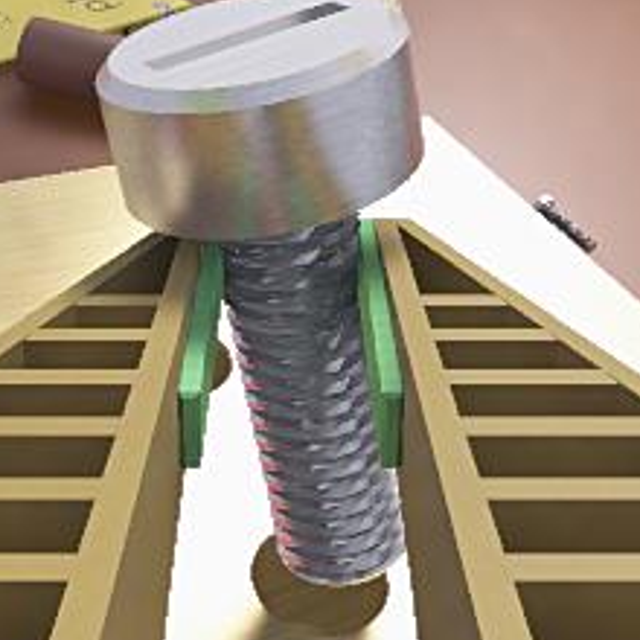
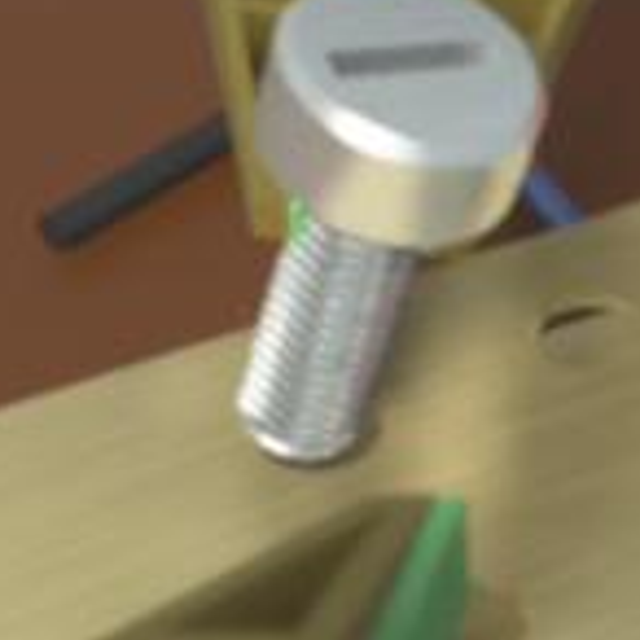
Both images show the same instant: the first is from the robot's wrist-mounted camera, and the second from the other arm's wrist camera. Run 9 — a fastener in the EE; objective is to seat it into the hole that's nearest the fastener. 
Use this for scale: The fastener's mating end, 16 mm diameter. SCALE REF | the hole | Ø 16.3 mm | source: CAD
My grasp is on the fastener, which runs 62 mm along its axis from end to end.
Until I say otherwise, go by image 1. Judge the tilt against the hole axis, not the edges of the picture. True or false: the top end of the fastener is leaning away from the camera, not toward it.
True

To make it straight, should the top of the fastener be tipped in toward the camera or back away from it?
It should be tipped 4 degrees in toward the camera.

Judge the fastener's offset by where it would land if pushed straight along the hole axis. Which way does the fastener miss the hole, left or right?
right

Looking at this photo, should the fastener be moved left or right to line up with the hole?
It should be moved left.

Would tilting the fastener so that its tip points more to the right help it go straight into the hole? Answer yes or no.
no

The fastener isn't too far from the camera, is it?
Yes, it is.

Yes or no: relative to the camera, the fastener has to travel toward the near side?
Yes

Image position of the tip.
(345, 540)

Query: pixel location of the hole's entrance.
(320, 577)

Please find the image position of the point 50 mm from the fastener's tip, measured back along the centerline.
(269, 145)

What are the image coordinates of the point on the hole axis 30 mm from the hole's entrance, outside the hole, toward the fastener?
(365, 380)

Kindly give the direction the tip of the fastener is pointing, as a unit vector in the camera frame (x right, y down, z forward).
[0.17, 0.90, 0.41]

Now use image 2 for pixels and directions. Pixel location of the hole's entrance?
(319, 428)

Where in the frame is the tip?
(297, 412)

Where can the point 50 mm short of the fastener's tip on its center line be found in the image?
(392, 133)

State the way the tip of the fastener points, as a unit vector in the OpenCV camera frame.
[-0.37, 0.63, 0.69]

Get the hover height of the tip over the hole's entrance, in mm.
4.3 mm

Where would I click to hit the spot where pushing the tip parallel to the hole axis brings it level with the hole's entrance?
(300, 438)

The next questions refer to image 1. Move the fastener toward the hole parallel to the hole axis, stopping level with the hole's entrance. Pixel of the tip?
(339, 566)
